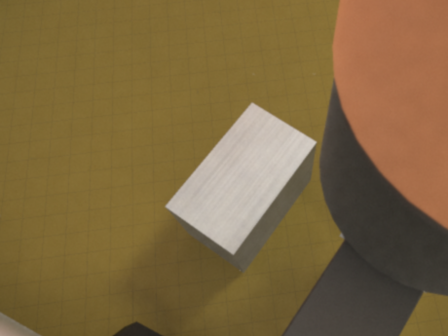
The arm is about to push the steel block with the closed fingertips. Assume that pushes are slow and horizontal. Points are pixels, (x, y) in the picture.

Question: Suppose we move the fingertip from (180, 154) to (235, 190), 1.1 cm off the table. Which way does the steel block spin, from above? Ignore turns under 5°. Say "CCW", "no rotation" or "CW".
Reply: no rotation
